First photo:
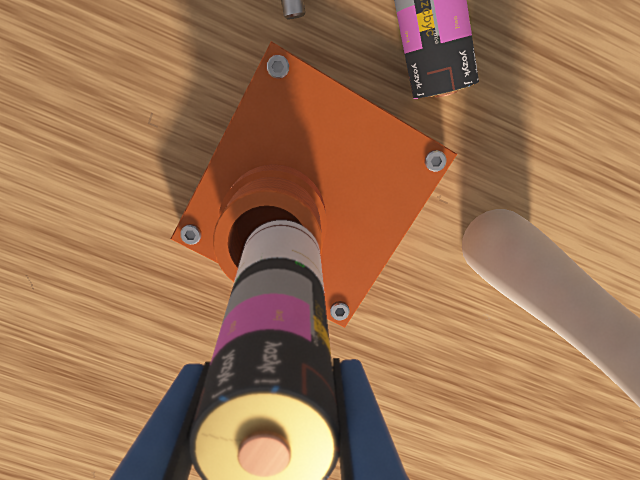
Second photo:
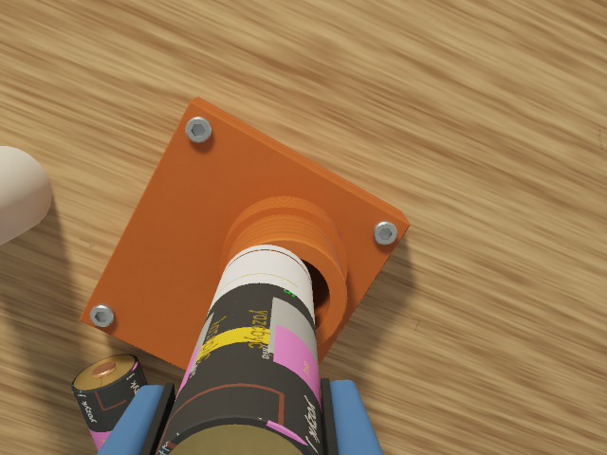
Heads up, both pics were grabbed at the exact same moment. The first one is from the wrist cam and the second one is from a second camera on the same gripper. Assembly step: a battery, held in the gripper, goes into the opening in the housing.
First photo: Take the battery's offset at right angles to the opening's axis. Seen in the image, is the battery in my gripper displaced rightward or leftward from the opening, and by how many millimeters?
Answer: Rightward, 4.4 mm
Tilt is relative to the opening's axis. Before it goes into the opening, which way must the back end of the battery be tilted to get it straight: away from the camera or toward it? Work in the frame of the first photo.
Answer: The back end must be tilted 3° toward the camera.
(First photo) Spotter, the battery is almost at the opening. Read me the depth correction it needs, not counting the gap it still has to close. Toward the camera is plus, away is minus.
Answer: +2.4 mm
